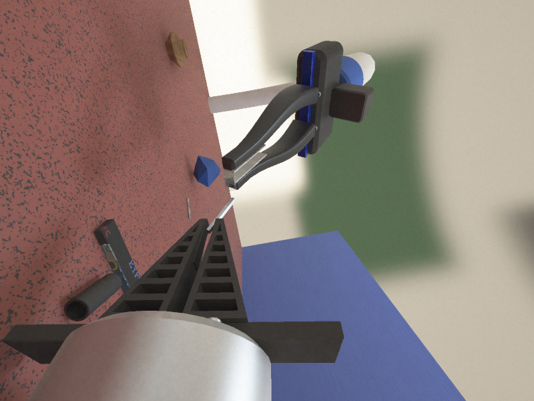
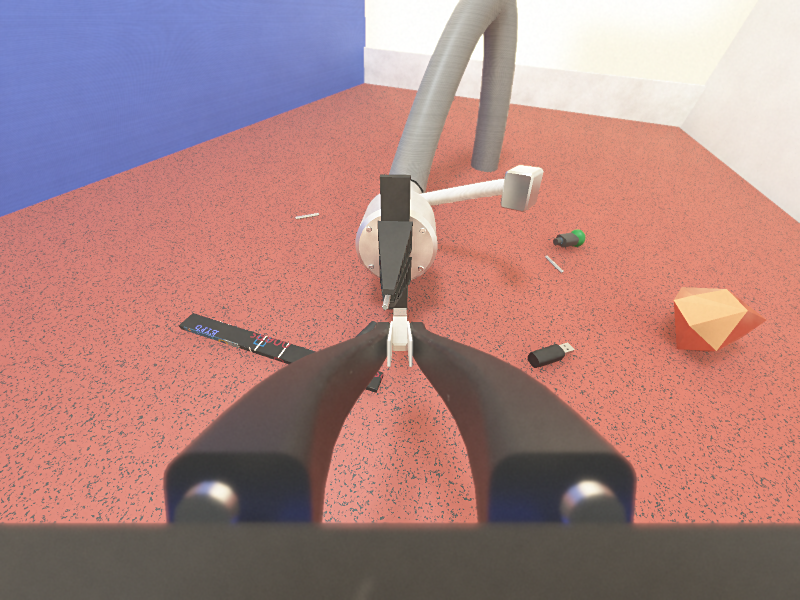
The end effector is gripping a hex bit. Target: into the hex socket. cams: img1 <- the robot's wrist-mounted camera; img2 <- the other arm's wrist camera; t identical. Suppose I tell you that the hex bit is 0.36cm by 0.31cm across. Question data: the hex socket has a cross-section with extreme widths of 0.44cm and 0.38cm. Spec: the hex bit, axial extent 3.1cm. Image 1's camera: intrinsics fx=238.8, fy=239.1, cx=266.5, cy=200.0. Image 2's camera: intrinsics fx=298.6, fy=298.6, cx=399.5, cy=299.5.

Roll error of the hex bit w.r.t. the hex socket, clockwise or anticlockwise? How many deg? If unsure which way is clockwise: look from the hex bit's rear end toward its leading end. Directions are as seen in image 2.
Unclear from this view: probably between 4 deg anticlockwise and 46 deg anticlockwise. I'd look again from closer, or from another side.
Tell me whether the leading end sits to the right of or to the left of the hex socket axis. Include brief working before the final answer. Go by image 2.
Leading end at [385, 307], hex socket at [400, 311]
Gap along the axis ≈ 2.9 mm
Pushed straight in, it lands at [385, 311]
Its miss has a component of 15.0 px to the left
Scale that way ≈ 1.81 px/mm
Offset = 15.0 / 1.81 = 8.3 mm
Answer: left
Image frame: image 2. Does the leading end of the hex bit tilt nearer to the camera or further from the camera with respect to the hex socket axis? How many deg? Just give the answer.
nearer, 32 deg
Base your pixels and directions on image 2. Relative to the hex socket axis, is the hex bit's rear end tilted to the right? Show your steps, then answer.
Leading end at [385, 307]
20 mm back along its center line: [387, 298]
If it were straight, that would be at [386, 282]
The difference has a component of 1.3 px to the right
At about 1.63 px/mm, that's 1.3 / 1.63 = 0.8 mm
Its rear end leans asin(0.8 / 20) = 2° that way, so its leading end points to the left
Answer: yes
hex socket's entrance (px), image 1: [230, 186]
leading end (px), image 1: [233, 199]
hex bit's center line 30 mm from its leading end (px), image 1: [208, 230]
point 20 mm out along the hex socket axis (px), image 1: [233, 207]
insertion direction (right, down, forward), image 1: [-0.17, -0.64, 0.75]
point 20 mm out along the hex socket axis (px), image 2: [400, 286]
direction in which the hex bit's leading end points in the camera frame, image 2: [-0.02, 0.25, -0.97]
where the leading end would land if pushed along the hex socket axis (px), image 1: [233, 196]
